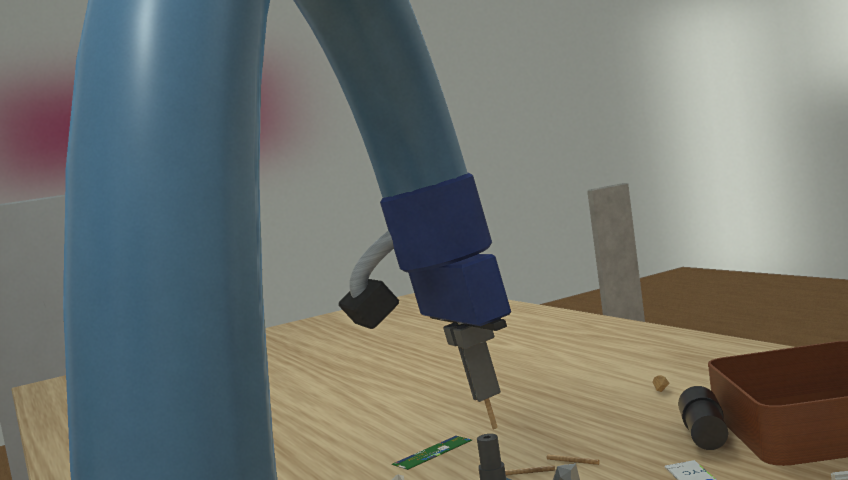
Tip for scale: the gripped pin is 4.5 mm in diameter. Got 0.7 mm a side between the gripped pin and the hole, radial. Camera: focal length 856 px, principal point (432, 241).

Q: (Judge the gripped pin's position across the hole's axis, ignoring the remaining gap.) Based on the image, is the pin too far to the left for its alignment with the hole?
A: No
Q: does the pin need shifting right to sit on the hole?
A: no
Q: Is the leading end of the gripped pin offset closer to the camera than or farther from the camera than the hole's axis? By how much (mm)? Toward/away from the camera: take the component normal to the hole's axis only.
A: Unclear from this view: somewhere between 2.0 mm farther and 12.0 mm farther. A closer look or another angle would help.
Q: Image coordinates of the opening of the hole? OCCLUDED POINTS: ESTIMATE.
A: (487, 437)
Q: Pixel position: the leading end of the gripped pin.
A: (495, 428)
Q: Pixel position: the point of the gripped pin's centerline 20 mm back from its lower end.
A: (488, 404)
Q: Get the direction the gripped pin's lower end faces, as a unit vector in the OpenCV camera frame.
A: [0.28, 0.95, 0.11]
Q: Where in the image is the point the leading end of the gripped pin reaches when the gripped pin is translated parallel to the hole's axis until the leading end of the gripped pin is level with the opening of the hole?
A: (495, 434)
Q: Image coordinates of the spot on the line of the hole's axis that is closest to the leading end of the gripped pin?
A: (486, 431)
